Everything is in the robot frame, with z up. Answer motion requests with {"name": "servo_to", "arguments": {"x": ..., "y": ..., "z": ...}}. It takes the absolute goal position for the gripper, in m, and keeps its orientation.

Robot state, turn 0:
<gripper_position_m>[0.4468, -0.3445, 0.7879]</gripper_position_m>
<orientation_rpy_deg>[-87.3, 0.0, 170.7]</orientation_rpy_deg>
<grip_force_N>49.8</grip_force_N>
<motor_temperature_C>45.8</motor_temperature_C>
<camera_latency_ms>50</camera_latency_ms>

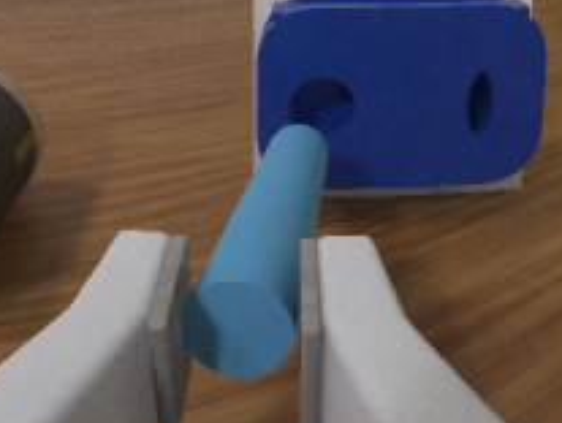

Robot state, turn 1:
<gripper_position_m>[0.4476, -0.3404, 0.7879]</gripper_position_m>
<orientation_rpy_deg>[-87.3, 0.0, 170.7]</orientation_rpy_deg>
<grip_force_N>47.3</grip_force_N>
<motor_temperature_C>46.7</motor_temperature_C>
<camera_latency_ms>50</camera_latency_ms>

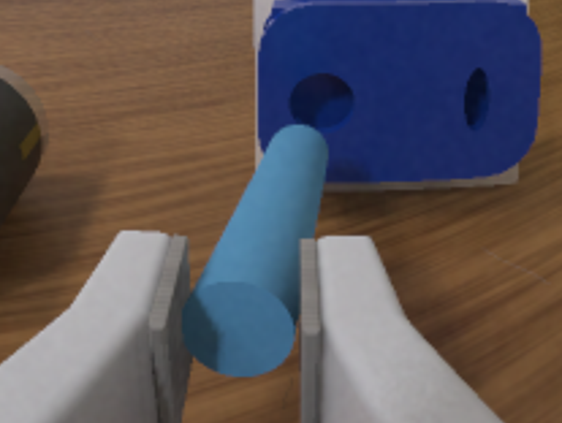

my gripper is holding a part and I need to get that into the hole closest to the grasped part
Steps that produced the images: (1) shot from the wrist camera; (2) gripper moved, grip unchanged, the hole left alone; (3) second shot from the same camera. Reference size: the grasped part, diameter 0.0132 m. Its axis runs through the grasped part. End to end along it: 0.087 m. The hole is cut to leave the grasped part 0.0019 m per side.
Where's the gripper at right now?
[0.4476, -0.3404, 0.7879]
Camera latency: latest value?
50 ms
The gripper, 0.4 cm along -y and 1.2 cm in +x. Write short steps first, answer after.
Now at [0.4476, -0.3404, 0.7879]
Move by [0.0120, -0.0040, 0.0000]
x: 0.4476 + 0.0120 = 0.4596
y: -0.3404 - 0.0040 = -0.3444
z: 0.7879 + 0.0000 = 0.7879
=> {"name": "servo_to", "arguments": {"x": 0.4596, "y": -0.3444, "z": 0.7879}}
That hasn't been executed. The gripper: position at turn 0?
[0.4468, -0.3445, 0.7879]
